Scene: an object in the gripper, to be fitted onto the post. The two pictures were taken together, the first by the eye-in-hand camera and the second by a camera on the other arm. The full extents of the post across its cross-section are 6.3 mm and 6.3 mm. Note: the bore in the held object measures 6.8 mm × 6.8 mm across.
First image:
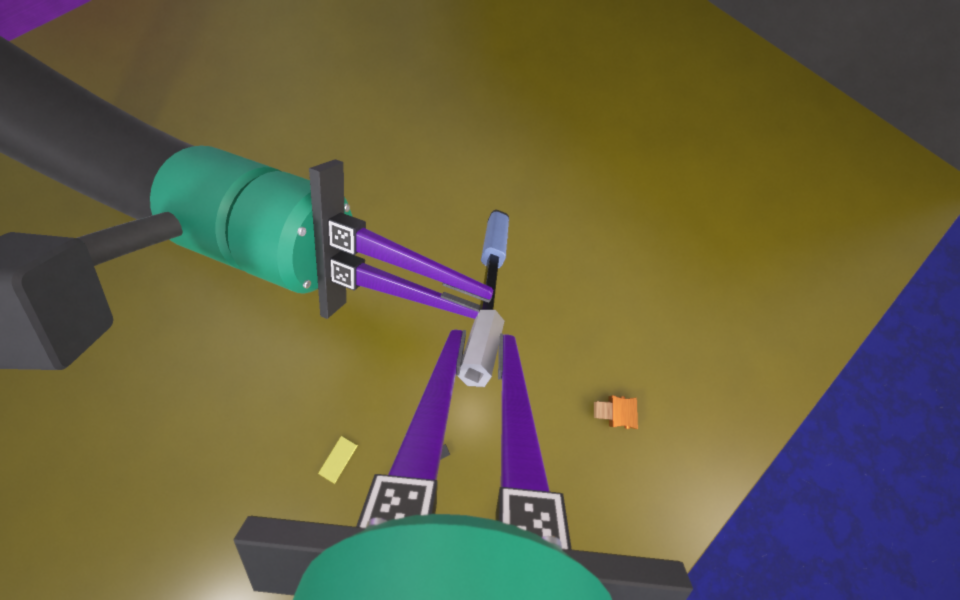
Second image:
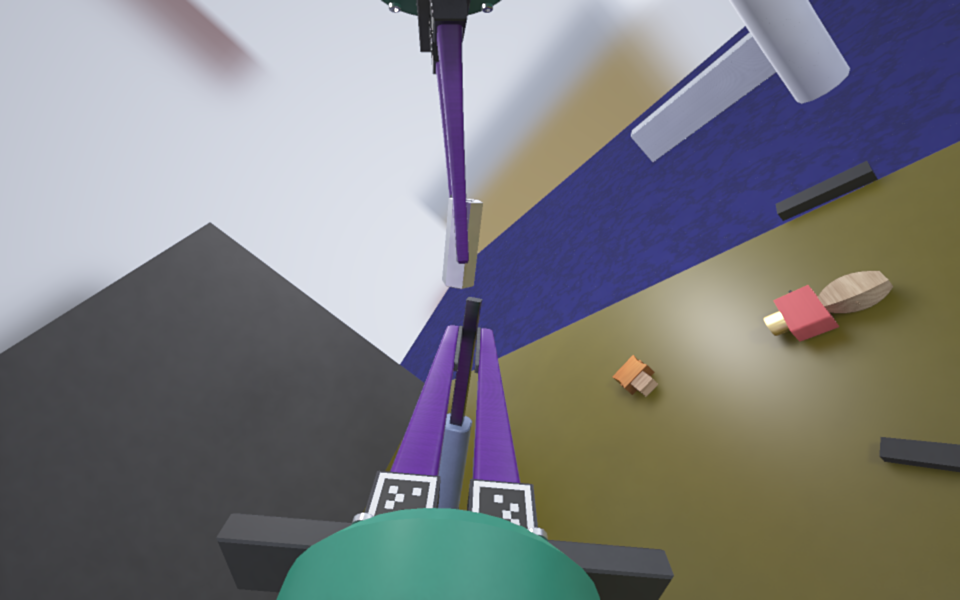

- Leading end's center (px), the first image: [489, 320]
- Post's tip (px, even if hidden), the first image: [484, 324]
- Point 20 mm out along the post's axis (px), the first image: [480, 352]
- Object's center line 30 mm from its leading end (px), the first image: [477, 363]
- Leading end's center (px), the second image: [457, 283]
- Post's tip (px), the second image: [474, 299]
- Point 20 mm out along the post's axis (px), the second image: [480, 255]
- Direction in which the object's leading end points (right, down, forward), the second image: [-0.11, 0.93, 0.35]
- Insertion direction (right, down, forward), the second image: [-0.14, 0.96, 0.25]
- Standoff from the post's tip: 6 mm
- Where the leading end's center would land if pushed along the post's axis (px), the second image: [455, 296]
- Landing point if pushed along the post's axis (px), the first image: [490, 312]
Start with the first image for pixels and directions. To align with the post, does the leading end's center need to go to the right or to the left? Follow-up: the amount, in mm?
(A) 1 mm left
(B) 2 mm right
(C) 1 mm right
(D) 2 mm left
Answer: D
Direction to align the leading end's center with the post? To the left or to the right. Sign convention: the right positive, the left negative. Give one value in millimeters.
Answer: -2
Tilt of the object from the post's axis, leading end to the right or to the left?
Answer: Right
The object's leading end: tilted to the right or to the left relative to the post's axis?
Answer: Right
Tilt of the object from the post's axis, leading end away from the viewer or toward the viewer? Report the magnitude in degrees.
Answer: Away, 2°
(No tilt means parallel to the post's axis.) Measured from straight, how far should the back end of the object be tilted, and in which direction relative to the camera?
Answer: 2°, away from the camera
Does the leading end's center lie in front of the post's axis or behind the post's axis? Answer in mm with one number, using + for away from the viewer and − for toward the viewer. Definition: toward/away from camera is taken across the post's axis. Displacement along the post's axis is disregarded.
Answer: -8
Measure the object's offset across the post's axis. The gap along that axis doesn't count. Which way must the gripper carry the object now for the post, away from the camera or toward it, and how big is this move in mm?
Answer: Away from the camera, 8 mm.
